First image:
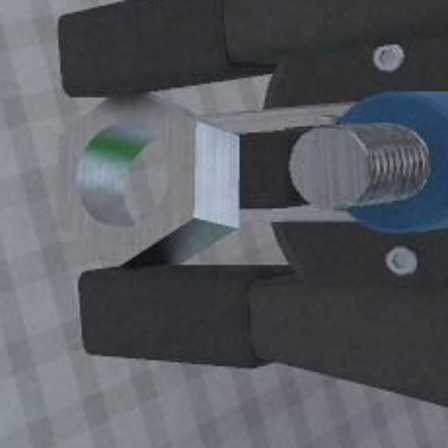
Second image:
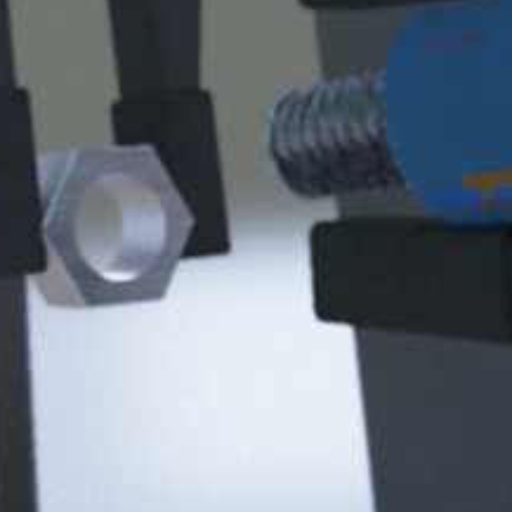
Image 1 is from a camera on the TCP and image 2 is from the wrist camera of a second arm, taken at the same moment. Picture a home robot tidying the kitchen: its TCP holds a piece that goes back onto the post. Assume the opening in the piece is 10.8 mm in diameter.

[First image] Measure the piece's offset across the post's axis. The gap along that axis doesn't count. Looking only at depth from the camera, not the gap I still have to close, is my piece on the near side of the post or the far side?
It's on the far side.
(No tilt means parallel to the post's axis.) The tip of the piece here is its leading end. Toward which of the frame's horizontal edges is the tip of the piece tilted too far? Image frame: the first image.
Toward the bottom edge
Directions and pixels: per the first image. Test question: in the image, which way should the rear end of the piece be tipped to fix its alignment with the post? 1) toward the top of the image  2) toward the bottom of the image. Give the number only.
2
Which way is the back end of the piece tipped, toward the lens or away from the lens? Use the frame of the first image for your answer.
Toward the lens
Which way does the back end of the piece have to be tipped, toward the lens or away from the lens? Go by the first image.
Away from the lens
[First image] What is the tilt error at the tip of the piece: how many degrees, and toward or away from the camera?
4° away from the camera
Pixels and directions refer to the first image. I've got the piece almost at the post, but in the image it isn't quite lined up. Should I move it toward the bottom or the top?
top
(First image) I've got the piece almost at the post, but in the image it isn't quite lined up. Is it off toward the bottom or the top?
bottom
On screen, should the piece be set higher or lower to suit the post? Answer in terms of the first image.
higher
